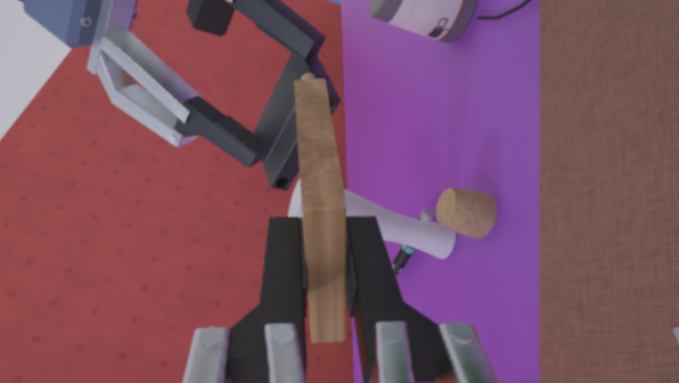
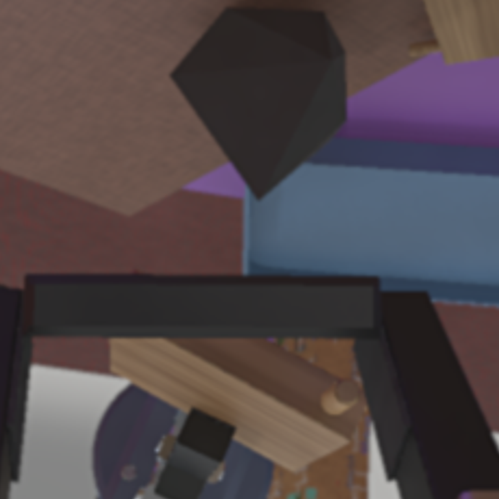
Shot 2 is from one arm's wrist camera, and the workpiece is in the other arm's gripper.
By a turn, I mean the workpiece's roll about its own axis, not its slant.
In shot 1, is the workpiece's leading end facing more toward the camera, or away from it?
away
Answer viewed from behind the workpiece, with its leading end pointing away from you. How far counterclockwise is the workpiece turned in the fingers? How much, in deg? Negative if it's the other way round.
4
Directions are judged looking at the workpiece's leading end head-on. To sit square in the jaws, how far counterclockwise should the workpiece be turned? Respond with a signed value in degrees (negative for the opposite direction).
4
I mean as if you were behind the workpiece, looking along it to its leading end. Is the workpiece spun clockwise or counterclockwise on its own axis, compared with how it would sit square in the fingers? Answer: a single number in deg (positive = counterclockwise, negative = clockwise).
4
